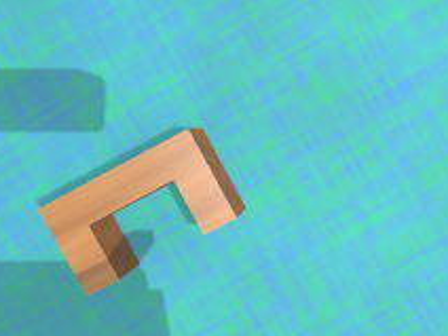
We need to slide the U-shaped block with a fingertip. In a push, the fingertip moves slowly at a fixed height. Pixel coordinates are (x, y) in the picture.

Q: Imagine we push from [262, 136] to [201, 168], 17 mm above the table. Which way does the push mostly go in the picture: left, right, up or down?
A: left

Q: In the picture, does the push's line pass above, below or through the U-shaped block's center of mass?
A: Through it

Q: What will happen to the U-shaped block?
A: It slides along with almost no turn.
